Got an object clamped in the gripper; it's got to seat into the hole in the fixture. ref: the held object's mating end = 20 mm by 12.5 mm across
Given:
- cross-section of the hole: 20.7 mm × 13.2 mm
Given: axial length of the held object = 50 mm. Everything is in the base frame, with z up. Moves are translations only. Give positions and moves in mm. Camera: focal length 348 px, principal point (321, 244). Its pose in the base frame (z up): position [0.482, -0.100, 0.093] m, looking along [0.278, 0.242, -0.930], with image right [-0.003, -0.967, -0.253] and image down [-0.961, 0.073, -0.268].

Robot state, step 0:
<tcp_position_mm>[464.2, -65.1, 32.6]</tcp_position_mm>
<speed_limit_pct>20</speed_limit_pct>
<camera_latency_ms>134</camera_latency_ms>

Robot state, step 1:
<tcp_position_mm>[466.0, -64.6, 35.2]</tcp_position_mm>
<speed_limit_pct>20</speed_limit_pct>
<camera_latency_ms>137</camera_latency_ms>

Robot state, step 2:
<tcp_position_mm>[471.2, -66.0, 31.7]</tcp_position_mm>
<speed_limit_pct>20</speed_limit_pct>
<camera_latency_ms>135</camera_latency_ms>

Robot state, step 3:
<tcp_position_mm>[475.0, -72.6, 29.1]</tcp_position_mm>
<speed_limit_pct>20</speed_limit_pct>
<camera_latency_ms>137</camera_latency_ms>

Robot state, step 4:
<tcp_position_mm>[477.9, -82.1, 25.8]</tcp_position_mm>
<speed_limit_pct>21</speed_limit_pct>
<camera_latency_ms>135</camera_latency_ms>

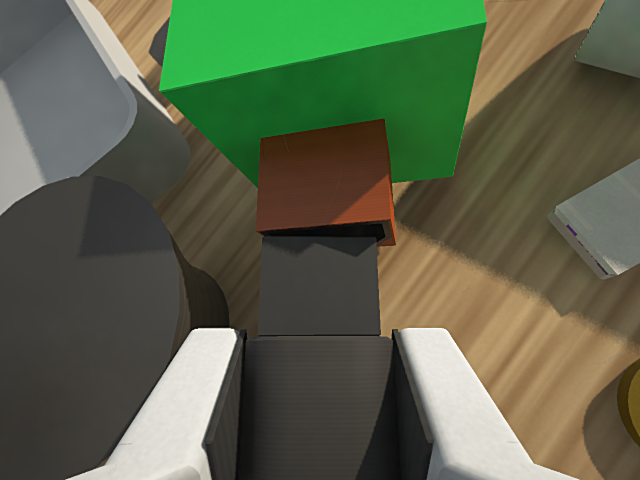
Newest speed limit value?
21%

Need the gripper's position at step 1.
[466.0, -64.6, 35.2]
